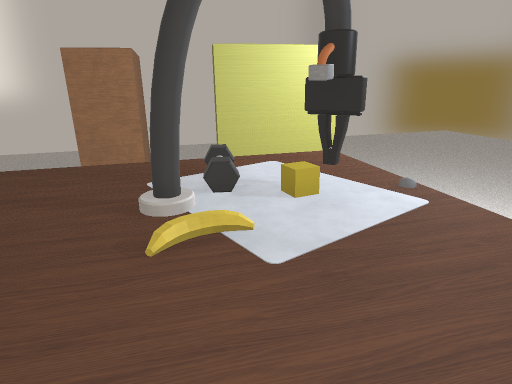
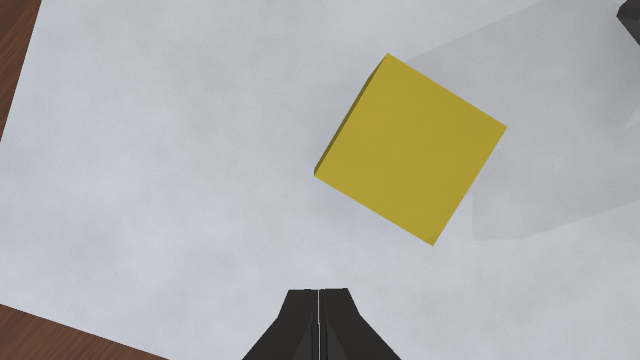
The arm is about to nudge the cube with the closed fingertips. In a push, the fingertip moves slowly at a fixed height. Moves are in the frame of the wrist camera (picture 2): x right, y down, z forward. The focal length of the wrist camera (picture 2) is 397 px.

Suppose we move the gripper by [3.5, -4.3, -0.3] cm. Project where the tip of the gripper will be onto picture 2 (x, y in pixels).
[411, 207]

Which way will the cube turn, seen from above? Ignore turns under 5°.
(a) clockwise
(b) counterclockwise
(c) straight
b
